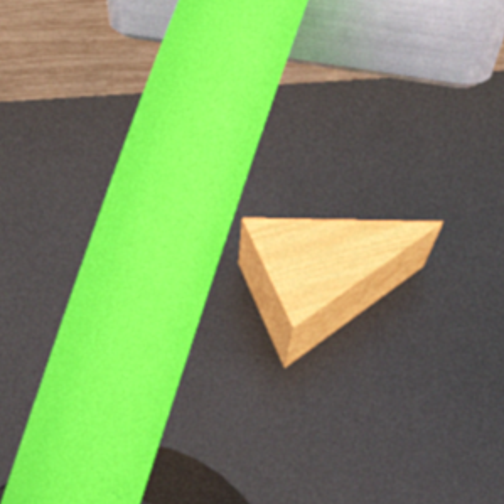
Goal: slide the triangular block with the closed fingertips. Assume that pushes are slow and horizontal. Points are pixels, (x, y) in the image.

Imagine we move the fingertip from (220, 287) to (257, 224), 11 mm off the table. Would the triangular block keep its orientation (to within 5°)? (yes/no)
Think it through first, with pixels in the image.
In the image, it goes mostly up.
The center of mass is at (322, 275). Projected to the push's height, it's at (319, 284).
The push's line passes left of the center of mass.
Pushing up, left of the center of mass, turns it clockwise.
Answer: no
